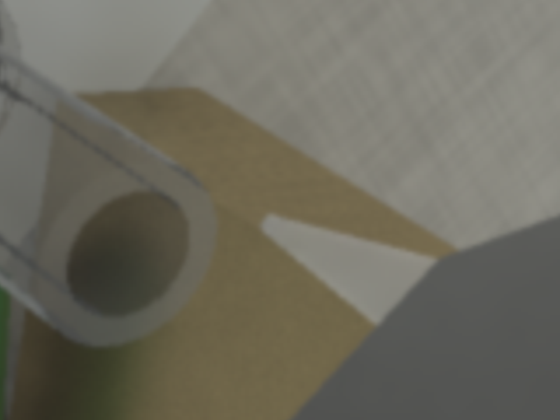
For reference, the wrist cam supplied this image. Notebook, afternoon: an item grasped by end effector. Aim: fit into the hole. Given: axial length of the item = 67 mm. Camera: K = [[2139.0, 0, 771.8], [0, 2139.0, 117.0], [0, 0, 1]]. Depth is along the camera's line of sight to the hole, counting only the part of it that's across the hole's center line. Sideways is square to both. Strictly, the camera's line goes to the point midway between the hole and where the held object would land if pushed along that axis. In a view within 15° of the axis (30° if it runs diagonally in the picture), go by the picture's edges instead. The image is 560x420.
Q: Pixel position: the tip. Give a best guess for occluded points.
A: (270, 224)

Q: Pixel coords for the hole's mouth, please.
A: (129, 254)

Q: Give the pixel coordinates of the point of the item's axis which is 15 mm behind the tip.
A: (359, 270)

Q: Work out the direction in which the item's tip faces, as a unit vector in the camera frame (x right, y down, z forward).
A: [-0.58, -0.16, 0.80]

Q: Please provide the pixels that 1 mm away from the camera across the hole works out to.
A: 10.6

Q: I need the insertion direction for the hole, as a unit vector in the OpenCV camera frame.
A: [-0.72, -0.36, 0.60]

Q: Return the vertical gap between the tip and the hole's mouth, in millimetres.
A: 7.2 mm

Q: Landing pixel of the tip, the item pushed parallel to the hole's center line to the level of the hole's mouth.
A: (214, 187)

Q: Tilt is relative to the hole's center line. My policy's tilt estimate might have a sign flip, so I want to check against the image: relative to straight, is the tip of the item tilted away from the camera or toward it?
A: The tip is tilted away from the camera.

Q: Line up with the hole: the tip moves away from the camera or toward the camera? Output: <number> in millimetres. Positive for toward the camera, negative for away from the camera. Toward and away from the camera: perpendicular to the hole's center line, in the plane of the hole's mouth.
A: 2.7

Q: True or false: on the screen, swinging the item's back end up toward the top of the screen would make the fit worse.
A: True

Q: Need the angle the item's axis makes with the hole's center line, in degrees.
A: 17.6°
